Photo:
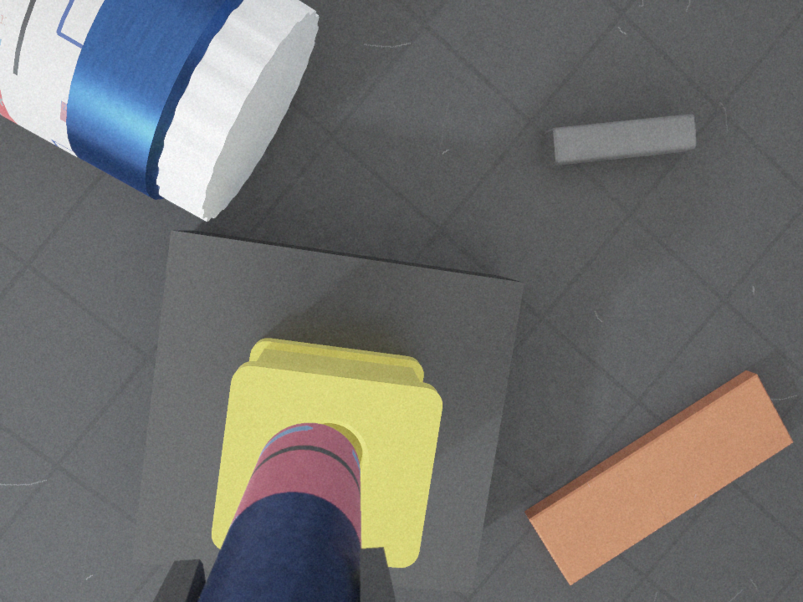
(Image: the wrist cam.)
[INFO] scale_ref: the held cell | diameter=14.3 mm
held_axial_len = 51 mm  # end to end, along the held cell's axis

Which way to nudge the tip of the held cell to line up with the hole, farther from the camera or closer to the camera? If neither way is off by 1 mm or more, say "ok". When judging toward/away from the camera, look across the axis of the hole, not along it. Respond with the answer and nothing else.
farther

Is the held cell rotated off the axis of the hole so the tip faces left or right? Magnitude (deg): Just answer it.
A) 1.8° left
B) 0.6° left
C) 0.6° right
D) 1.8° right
D
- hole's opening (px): (327, 460)
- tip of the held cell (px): (309, 471)
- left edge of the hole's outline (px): (290, 458)
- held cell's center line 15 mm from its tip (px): (299, 519)
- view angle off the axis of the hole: 19.8°
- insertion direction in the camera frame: [-0.10, -0.11, 0.99]
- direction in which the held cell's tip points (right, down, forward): [-0.07, -0.11, 0.99]
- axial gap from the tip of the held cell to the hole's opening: 55.1 mm
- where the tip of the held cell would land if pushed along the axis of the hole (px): (319, 380)
